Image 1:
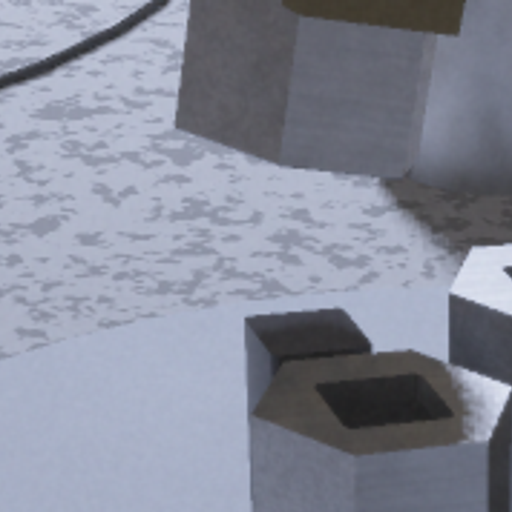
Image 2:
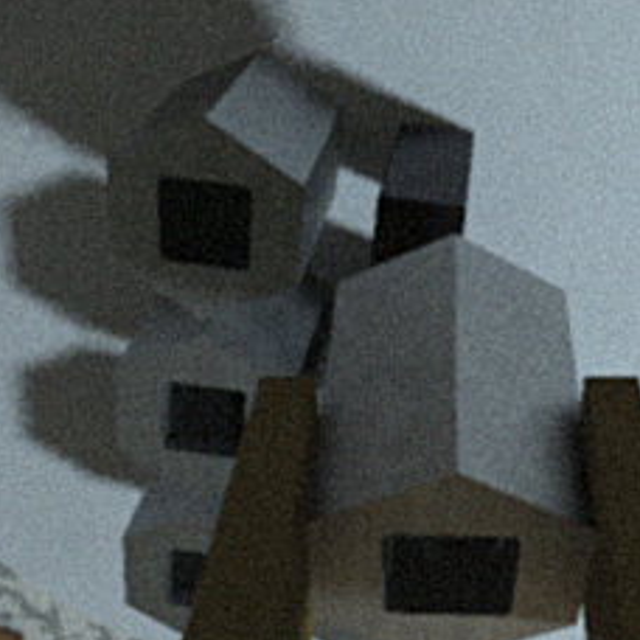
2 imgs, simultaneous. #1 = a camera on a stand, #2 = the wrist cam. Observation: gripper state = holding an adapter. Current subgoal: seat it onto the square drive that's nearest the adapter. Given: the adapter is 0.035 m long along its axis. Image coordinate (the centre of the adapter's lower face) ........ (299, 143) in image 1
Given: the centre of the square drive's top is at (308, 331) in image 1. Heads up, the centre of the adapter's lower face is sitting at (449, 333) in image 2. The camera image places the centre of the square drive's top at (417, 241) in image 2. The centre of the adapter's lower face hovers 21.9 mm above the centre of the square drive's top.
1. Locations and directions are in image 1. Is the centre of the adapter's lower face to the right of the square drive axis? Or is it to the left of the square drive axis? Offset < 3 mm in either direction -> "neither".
neither
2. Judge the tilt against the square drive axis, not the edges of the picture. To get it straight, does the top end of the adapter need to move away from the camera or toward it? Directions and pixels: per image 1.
Toward
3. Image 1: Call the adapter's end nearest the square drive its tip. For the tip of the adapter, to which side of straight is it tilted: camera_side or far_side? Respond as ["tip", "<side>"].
["tip", "camera_side"]
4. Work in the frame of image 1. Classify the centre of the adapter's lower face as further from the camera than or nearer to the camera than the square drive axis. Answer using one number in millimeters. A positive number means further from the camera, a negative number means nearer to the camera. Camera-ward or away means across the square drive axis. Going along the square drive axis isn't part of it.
6.1
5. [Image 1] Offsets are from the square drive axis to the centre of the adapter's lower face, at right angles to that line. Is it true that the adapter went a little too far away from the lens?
Yes
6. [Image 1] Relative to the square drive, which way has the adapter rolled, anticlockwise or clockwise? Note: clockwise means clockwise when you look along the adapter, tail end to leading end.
anticlockwise
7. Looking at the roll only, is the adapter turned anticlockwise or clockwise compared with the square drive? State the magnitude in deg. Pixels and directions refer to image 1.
4 degrees anticlockwise
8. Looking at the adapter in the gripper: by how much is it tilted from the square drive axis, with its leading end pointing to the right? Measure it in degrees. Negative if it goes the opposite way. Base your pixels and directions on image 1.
-9
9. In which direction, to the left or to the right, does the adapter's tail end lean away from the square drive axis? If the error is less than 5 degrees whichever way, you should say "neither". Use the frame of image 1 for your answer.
right
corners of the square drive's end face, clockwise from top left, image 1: (242, 316), (342, 307), (374, 346), (272, 356)
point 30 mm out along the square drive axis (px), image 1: (301, 95)
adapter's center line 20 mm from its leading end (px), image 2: (449, 457)
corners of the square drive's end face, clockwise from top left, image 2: (376, 194), (467, 206), (456, 286), (369, 275)
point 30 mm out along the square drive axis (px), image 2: (395, 352)
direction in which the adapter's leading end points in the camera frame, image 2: [0.00, -0.64, 0.77]
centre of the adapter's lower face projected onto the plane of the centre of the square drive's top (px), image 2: (458, 255)
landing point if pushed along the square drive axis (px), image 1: (303, 312)
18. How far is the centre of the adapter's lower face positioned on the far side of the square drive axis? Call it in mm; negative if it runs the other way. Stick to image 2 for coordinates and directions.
1.1
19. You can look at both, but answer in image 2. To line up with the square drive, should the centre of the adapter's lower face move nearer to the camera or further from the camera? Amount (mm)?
1.1 mm nearer
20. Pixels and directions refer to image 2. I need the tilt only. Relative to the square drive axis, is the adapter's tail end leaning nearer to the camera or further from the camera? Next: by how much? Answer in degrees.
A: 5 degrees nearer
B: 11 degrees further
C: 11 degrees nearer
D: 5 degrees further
B
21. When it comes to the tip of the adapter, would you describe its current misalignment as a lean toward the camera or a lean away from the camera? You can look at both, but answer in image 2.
Toward
